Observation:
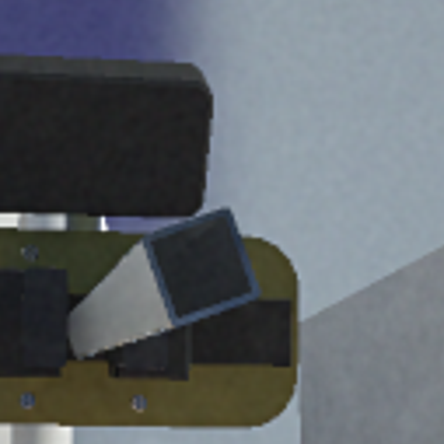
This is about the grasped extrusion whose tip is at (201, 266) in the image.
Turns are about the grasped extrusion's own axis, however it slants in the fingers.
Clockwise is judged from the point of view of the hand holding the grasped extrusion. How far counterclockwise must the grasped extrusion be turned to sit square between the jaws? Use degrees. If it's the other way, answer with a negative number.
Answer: 21
